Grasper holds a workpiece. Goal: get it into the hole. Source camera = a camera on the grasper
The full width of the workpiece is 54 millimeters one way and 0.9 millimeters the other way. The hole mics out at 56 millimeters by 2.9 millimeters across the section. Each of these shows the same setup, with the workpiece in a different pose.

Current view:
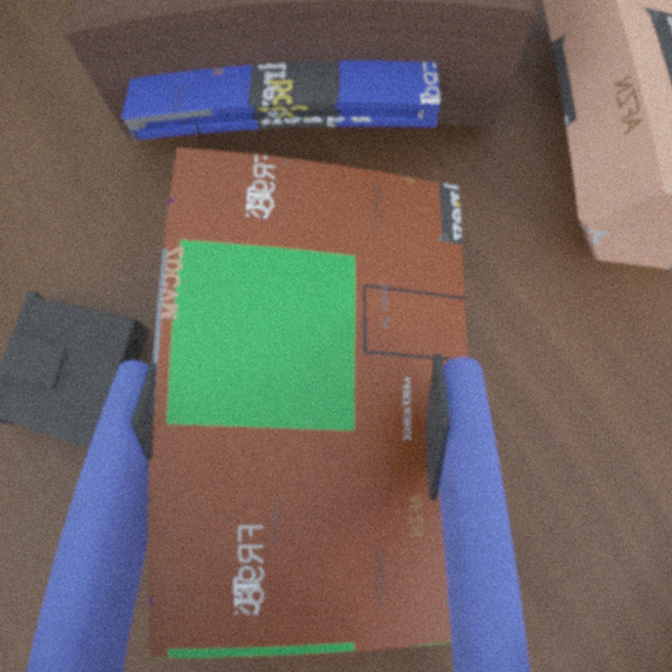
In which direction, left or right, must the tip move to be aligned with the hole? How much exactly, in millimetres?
9 mm left
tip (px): [324, 163]
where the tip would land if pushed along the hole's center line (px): [325, 115]
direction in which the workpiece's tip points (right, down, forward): [0.00, -0.99, 0.10]

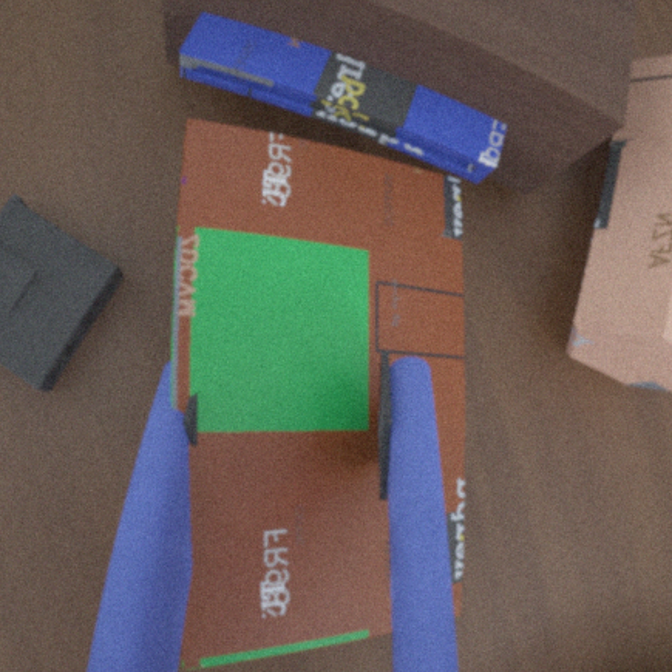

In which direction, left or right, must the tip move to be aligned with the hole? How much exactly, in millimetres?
3 mm left

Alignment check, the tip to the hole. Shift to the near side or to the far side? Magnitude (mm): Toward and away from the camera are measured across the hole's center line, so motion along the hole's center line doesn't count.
2 mm to the far side
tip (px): [337, 147]
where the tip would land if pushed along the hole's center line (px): [351, 113]
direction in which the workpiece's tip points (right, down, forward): [0.00, -1.00, -0.03]

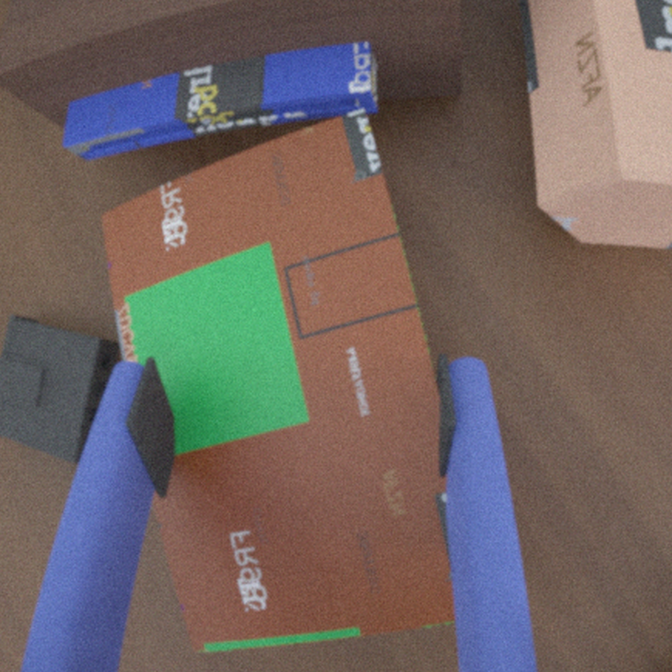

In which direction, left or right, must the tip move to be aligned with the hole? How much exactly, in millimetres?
3 mm left

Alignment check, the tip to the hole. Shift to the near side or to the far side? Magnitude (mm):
1 mm to the far side
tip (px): [221, 160]
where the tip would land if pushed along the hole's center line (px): [224, 120]
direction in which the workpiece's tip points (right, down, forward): [-0.23, -0.97, -0.01]

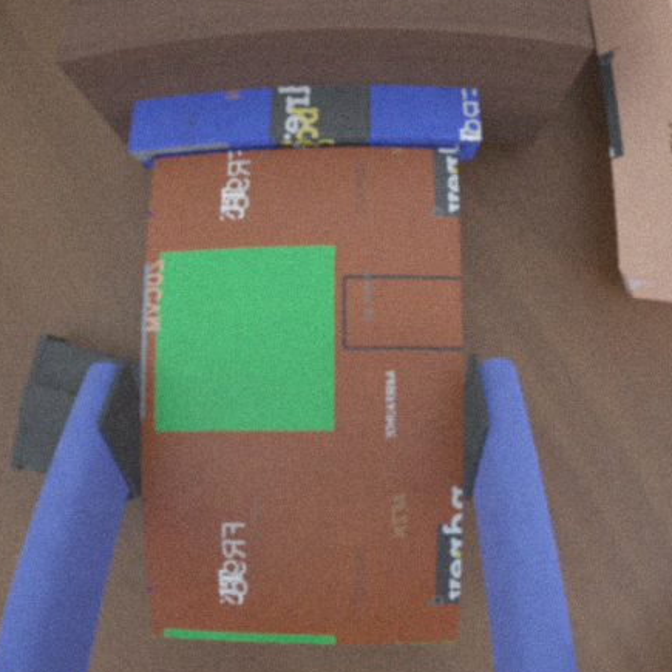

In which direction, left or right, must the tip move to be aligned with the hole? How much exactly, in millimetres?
0 mm

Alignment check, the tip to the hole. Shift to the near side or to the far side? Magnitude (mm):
0 mm
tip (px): [301, 148]
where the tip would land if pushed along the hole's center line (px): [301, 147]
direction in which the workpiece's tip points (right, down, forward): [0.00, -1.00, -0.03]

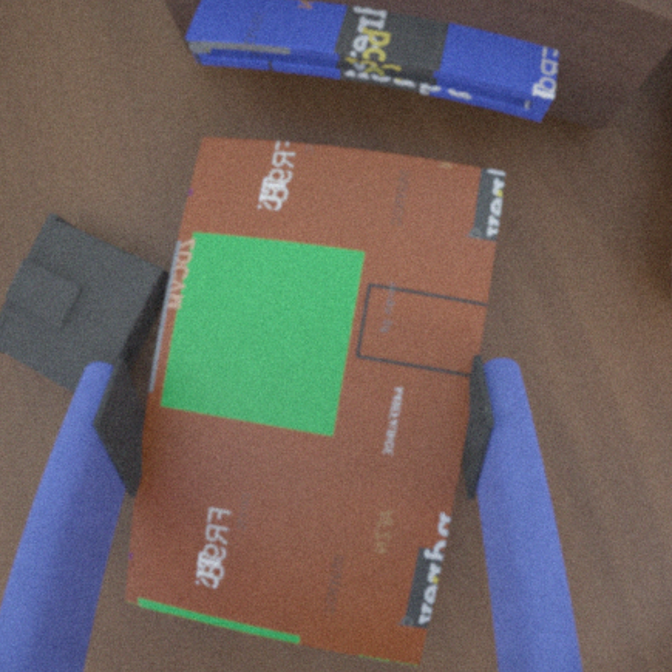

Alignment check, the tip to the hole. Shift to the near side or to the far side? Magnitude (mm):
9 mm to the near side
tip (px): [349, 148]
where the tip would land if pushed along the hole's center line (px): [362, 97]
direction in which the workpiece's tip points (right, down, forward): [0.17, -0.98, -0.06]

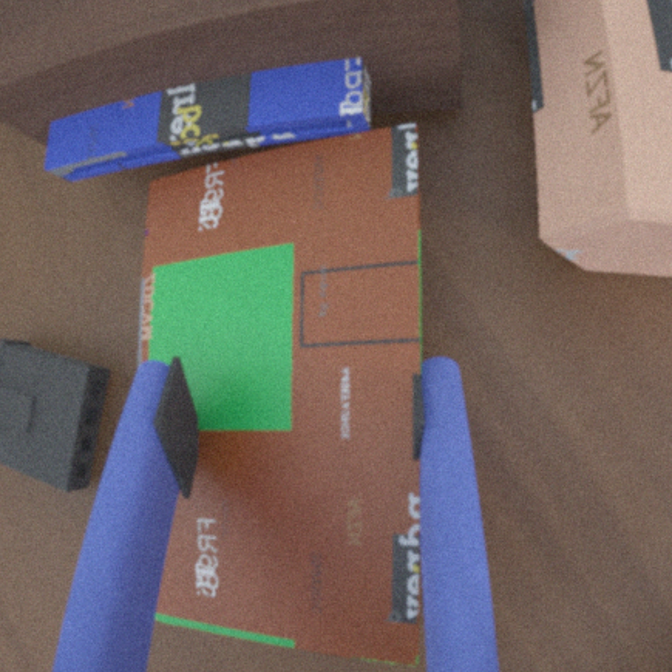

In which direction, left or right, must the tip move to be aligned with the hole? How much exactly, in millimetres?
13 mm left
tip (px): [268, 151]
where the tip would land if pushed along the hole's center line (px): [268, 147]
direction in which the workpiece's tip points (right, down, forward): [0.00, -1.00, -0.02]

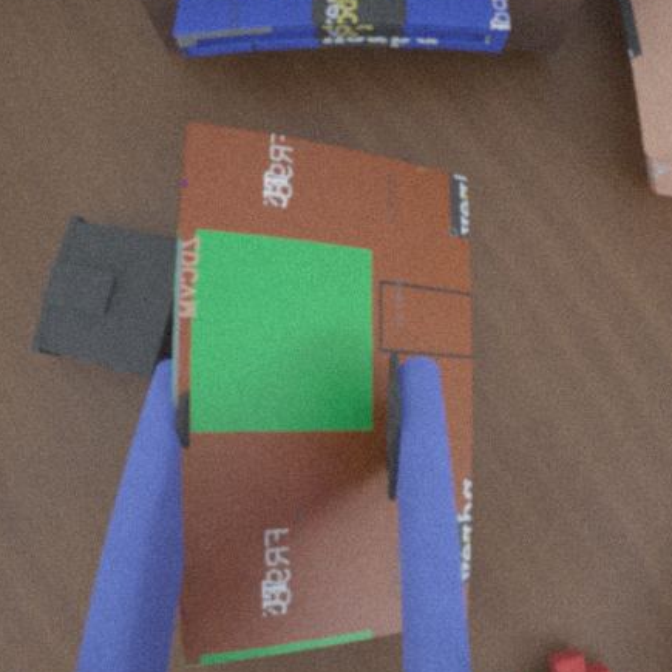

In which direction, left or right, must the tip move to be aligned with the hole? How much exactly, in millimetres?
0 mm

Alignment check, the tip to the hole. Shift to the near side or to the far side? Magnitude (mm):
3 mm to the near side
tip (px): [340, 147]
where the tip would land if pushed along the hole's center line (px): [341, 42]
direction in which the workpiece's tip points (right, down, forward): [0.00, -1.00, -0.03]

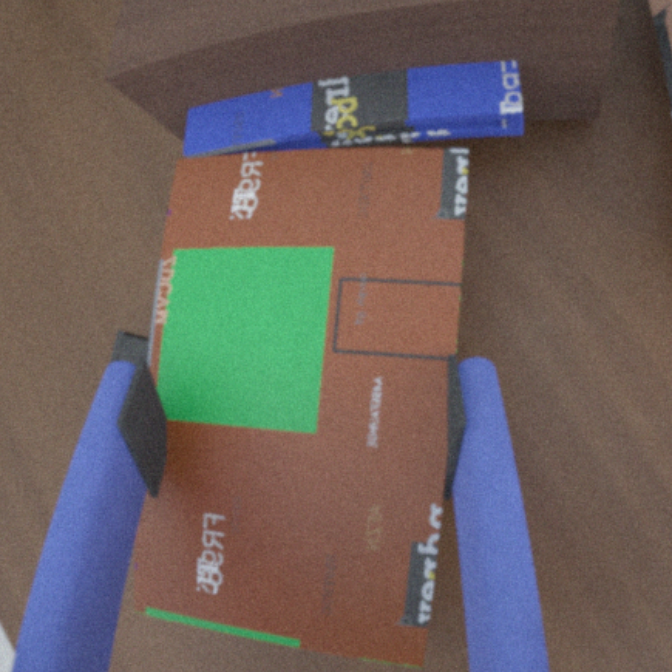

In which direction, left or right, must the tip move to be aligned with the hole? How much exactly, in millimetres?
6 mm right

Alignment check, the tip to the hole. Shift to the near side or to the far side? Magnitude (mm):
0 mm
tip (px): [312, 149]
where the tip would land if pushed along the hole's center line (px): [313, 138]
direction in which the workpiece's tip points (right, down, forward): [0.09, -1.00, -0.03]
